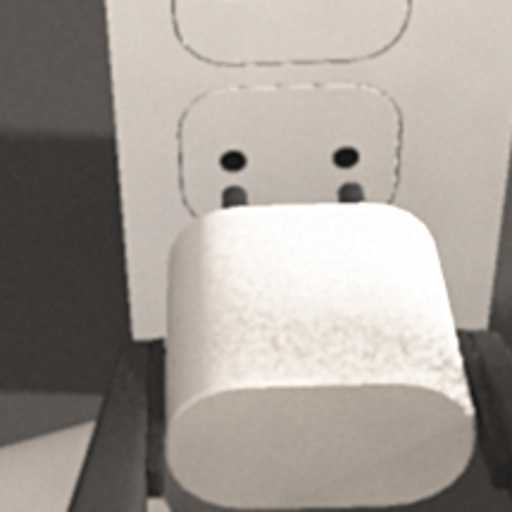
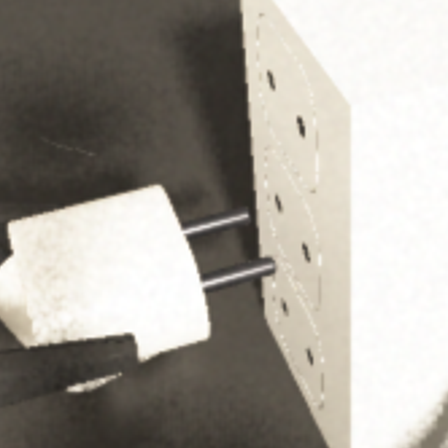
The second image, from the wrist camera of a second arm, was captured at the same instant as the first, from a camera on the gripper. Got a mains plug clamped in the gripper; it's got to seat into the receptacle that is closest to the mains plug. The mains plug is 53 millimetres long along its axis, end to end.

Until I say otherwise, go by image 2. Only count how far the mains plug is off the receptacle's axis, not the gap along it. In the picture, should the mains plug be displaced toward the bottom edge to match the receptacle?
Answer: No

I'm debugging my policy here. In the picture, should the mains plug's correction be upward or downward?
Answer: Upward

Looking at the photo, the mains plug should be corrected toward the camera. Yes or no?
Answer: Yes

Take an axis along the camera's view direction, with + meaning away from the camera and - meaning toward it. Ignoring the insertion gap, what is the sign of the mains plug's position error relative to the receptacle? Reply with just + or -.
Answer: +

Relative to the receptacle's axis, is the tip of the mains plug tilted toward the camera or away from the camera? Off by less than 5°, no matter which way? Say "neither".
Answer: neither
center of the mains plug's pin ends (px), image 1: [292, 191]
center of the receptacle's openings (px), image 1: [289, 159]
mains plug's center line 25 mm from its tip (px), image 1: [303, 297]
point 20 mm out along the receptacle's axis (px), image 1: [298, 234]
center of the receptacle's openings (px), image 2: [291, 227]
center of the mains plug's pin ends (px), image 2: [261, 238]
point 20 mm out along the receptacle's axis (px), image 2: [207, 248]
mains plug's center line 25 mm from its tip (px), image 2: [154, 267]
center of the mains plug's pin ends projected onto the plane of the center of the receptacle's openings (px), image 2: [291, 231]
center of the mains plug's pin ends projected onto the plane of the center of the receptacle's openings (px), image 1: [288, 165]

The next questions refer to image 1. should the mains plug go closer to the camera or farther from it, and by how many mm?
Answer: closer to the camera, 1.2 mm

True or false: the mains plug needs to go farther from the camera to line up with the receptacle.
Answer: False

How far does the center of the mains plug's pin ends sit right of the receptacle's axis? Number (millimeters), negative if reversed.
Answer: -0.2
